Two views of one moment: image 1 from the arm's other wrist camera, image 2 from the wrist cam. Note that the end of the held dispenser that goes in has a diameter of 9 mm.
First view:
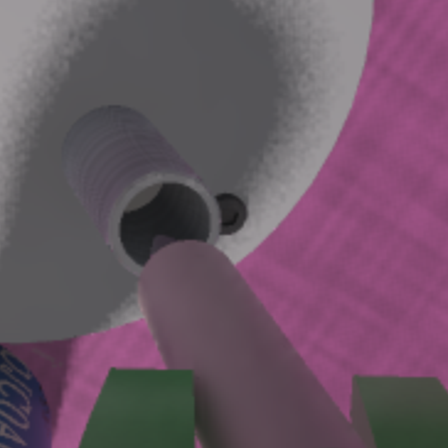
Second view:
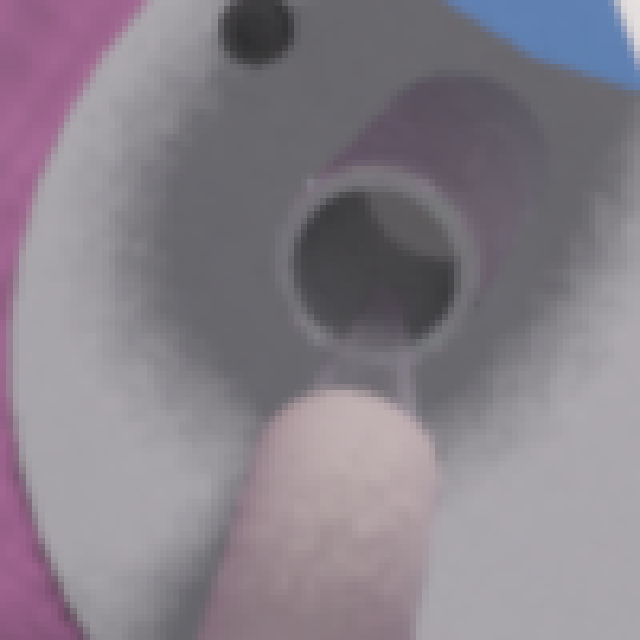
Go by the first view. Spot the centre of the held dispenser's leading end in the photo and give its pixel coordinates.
(160, 242)
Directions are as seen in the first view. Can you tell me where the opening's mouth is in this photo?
(165, 226)
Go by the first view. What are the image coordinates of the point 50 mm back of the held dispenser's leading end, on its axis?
(225, 354)
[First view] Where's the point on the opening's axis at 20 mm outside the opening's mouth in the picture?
(207, 282)
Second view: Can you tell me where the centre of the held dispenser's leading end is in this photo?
(386, 299)
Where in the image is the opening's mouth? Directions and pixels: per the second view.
(374, 269)
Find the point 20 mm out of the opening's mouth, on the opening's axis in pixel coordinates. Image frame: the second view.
(307, 358)
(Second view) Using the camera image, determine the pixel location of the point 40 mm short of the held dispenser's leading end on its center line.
(315, 610)
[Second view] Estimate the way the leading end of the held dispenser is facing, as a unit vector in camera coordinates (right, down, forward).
[0.11, -0.50, 0.86]
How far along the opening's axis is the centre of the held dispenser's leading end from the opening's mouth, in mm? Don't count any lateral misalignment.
5.8 mm
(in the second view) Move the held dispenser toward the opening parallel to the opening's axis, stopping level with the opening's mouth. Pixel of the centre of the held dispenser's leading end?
(403, 274)
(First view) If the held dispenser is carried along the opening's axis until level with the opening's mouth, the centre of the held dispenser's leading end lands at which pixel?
(149, 226)
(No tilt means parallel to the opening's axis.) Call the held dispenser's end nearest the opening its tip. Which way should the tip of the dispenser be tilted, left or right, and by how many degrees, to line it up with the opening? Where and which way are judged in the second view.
Right, 6 degrees
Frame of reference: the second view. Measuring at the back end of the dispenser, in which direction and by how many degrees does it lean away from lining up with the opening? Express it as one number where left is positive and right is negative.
-6°
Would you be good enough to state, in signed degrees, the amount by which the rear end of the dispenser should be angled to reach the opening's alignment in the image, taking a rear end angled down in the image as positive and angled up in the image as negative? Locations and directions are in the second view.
-7°
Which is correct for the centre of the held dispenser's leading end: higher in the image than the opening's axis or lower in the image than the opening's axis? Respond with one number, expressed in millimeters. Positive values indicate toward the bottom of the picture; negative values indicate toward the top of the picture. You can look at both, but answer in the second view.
+0.2
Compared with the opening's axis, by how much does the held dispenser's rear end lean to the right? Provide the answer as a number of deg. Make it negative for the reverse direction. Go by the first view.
-6
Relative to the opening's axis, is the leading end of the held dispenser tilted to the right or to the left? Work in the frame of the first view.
right
